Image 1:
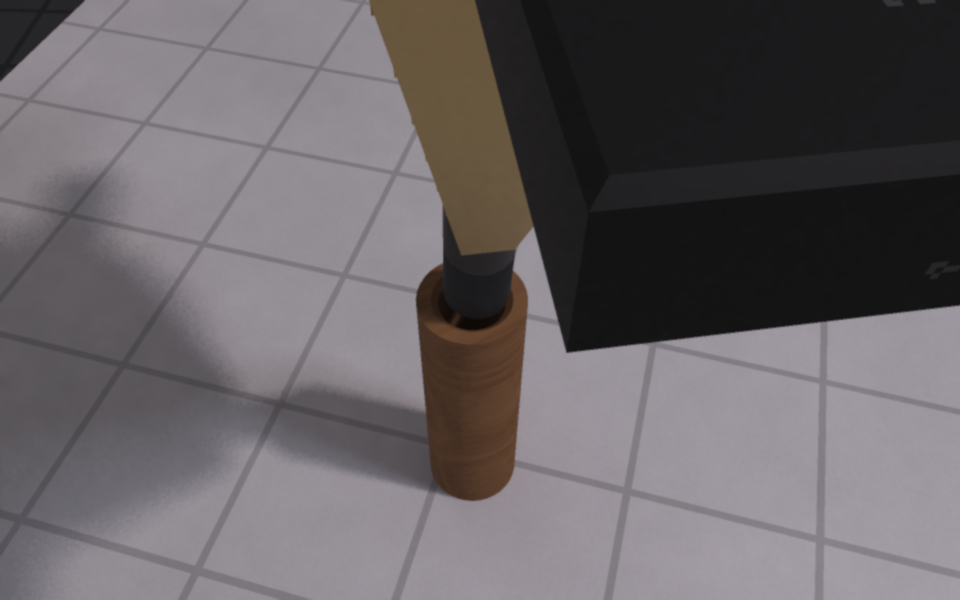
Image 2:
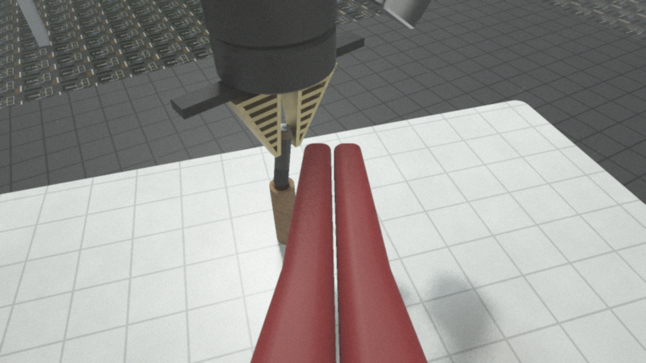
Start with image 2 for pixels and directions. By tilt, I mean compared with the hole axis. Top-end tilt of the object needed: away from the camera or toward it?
The top end needs tilting 5.3° toward the camera.

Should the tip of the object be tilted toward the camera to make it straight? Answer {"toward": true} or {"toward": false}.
{"toward": false}

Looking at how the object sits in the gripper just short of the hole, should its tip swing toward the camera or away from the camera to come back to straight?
Its tip should swing 5.3° away from the camera.

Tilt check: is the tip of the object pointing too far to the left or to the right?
left

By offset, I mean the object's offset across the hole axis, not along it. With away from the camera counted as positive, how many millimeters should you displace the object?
-1 mm

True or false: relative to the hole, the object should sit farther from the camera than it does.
False

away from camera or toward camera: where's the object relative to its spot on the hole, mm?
away from camera, 1 mm
